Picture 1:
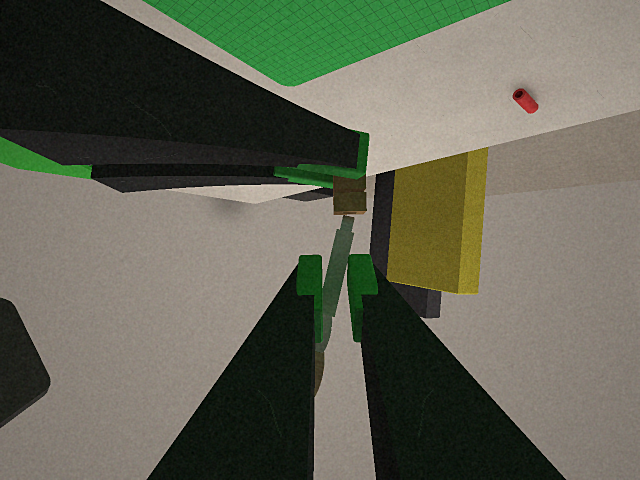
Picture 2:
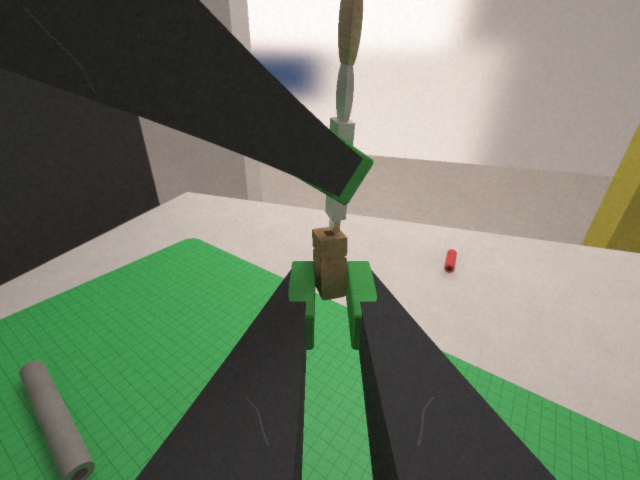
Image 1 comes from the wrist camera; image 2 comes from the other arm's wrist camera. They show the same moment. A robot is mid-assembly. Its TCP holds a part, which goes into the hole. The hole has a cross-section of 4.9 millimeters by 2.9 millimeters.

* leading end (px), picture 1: (349, 216)
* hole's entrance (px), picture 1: (349, 212)
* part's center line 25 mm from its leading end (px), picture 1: (333, 282)
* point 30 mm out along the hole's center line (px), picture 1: (351, 296)
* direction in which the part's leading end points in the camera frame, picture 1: [0.23, -0.97, 0.06]
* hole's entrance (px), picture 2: (328, 233)
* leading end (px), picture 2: (334, 229)
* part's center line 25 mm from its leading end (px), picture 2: (339, 160)
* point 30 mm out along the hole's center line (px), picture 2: (326, 142)
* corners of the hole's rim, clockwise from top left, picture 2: (322, 231), (330, 230), (335, 235), (326, 236)
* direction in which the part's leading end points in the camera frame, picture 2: [-0.03, 0.80, 0.60]
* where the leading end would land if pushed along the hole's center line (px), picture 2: (334, 232)
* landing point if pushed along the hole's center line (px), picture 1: (348, 213)

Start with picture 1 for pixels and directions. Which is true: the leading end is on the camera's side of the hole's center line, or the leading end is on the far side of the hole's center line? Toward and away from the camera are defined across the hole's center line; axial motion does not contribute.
far side

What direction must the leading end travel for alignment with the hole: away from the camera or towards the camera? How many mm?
1.9 mm towards

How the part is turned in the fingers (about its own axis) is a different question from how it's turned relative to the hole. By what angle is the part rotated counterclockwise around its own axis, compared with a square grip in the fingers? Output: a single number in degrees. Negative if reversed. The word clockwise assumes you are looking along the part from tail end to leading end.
+4

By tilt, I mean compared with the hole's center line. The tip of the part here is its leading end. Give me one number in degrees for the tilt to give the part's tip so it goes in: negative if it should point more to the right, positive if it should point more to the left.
+14°

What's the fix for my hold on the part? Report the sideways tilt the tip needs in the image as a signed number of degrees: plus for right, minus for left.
-14°
